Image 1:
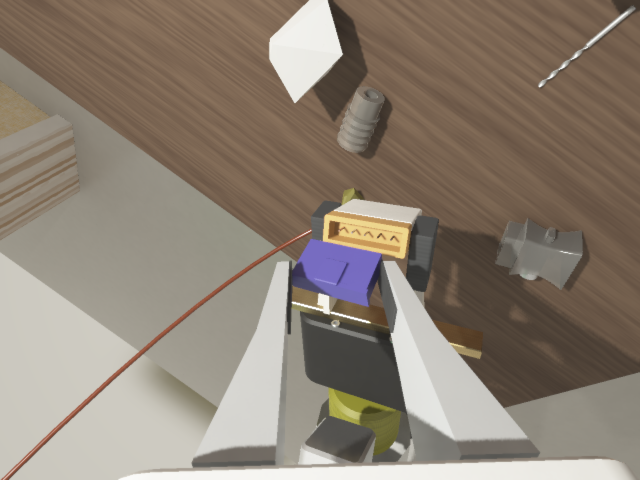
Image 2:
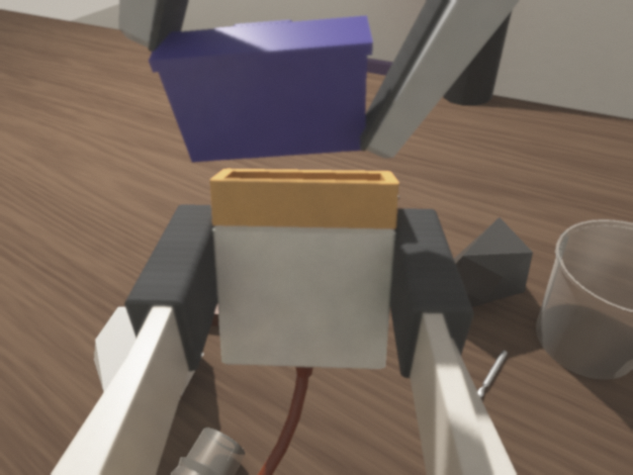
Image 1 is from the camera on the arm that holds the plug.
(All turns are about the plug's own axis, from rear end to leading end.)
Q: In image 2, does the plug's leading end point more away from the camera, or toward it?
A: Away
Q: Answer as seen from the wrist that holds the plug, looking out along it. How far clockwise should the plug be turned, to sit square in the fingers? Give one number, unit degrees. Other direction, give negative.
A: 14
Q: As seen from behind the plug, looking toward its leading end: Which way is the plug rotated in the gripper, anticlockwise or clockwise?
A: Anticlockwise
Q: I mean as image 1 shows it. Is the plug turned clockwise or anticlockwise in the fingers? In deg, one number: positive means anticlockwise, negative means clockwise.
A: 14
